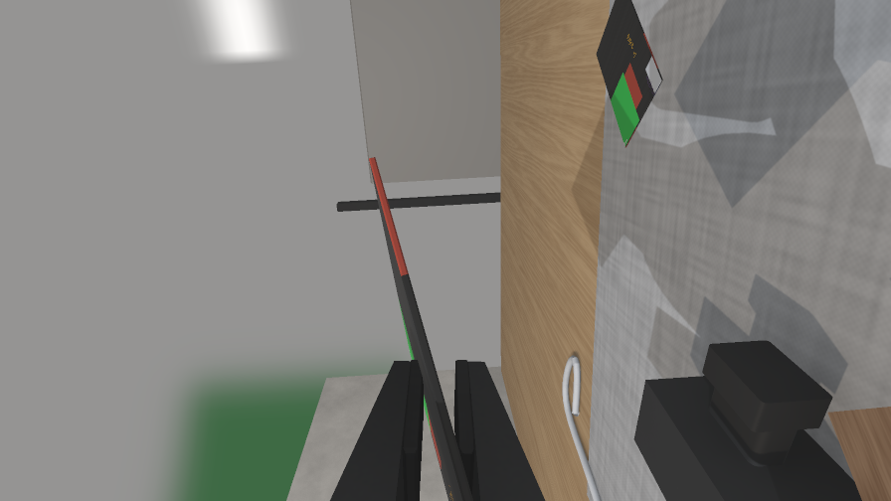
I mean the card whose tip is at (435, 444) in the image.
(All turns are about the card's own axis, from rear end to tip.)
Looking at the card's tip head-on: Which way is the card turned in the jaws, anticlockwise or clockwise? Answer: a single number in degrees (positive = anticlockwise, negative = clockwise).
-17
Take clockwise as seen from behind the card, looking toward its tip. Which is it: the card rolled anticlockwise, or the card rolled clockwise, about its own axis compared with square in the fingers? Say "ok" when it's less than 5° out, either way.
Anticlockwise
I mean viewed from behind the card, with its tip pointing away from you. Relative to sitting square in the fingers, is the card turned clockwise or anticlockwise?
Anticlockwise
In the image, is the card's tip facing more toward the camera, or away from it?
Away
